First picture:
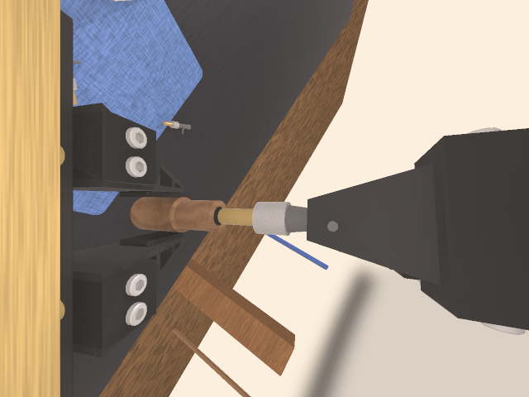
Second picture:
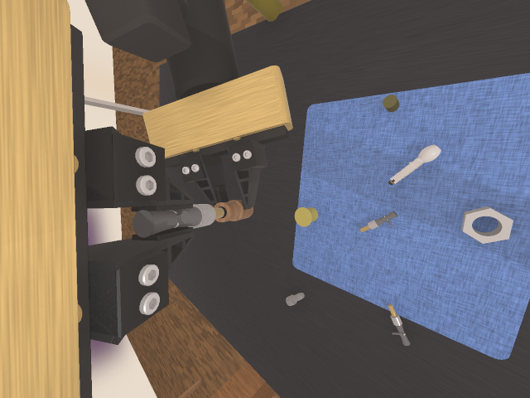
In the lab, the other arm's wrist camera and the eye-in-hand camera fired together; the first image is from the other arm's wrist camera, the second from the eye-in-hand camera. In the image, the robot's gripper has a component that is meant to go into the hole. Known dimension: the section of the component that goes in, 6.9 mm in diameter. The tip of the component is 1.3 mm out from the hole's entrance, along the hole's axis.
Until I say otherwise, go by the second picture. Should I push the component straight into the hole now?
Yes. It's lined up and straight, so guide it straight in.
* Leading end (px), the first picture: (221, 216)
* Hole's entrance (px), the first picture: (219, 216)
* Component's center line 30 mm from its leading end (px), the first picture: (289, 218)
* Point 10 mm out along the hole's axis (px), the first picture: (239, 216)
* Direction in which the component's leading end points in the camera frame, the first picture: [-0.93, 0.00, 0.36]
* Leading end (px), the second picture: (220, 212)
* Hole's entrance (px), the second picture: (221, 212)
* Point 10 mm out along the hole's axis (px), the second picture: (213, 213)
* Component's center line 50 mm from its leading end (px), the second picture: (164, 220)
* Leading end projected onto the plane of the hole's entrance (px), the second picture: (221, 212)
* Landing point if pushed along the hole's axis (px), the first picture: (219, 216)
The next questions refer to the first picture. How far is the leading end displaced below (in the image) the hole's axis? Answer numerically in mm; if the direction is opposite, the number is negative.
0
